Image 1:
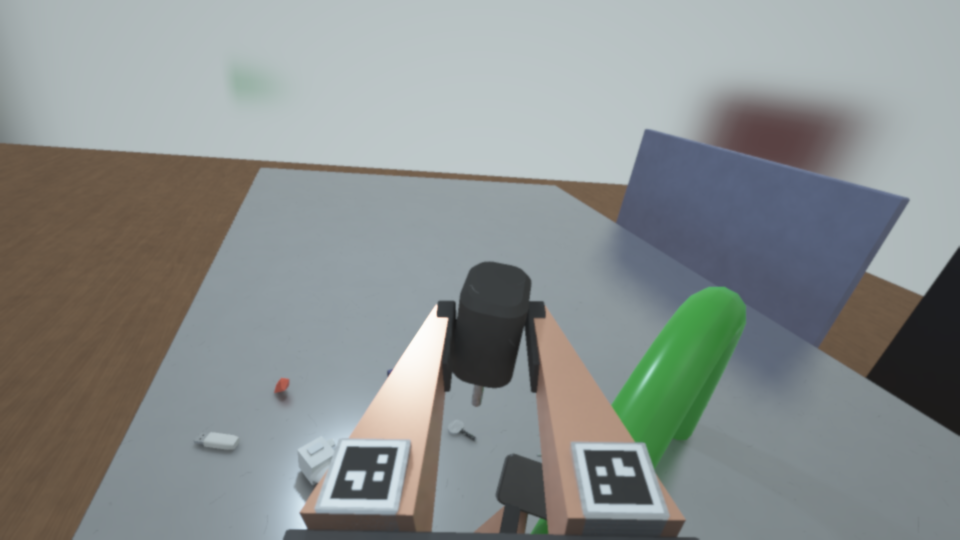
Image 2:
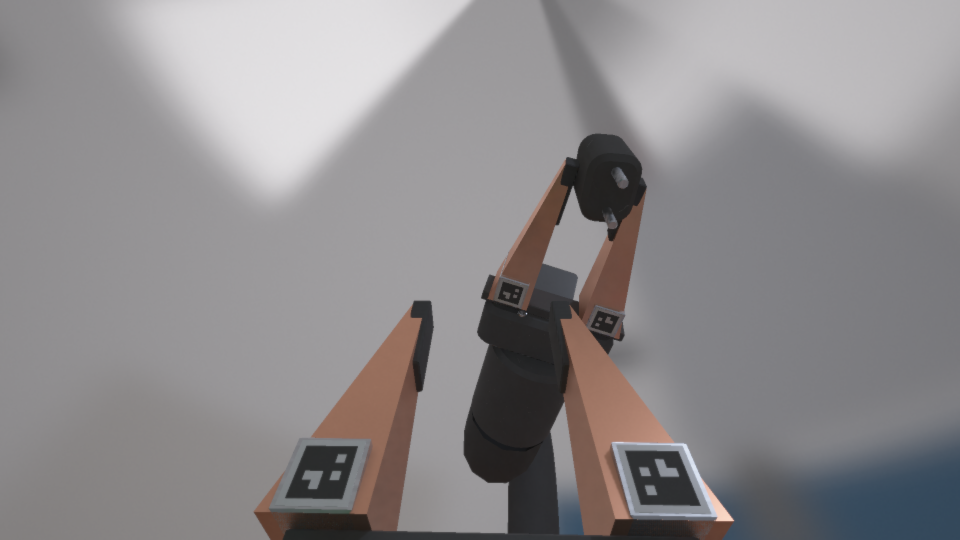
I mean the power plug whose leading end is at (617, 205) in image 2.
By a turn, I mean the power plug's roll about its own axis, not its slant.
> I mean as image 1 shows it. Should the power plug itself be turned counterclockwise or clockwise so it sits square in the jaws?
counterclockwise
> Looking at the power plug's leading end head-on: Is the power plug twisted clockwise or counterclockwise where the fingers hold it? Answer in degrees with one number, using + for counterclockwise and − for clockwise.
+9
